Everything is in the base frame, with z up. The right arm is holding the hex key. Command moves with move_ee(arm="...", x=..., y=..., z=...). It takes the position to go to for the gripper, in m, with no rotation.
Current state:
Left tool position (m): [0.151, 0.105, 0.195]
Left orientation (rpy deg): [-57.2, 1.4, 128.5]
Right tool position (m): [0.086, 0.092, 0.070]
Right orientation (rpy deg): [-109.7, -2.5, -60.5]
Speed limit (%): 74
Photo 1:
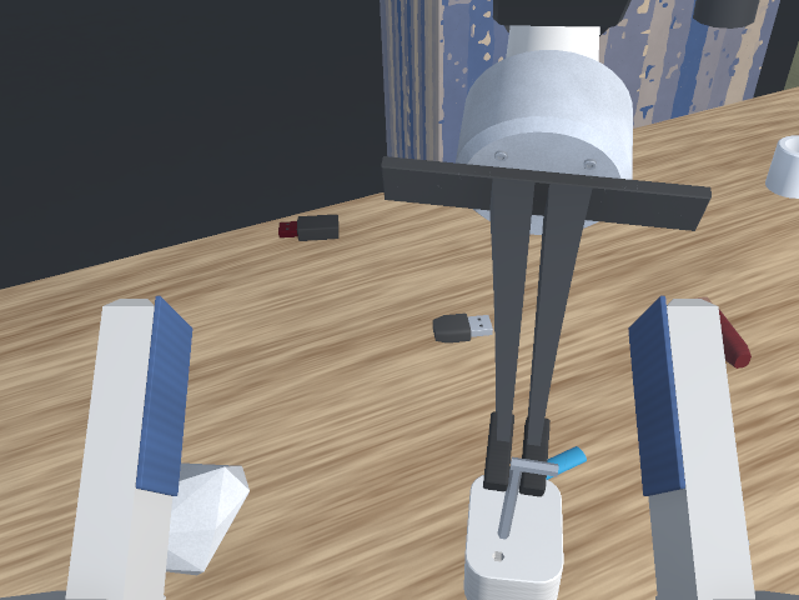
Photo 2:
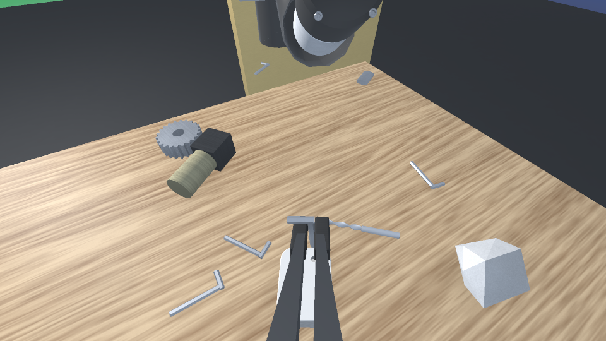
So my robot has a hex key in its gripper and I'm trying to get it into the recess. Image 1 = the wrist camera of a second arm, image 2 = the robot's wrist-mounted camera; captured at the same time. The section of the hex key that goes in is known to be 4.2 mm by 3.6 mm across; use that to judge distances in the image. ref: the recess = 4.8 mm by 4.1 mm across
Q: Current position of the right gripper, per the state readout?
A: [0.086, 0.092, 0.070]
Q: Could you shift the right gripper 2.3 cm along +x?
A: move_ee(arm="right", x=0.109, y=0.092, z=0.070)
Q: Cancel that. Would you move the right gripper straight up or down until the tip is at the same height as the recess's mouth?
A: move_ee(arm="right", x=0.086, y=0.092, z=0.052)
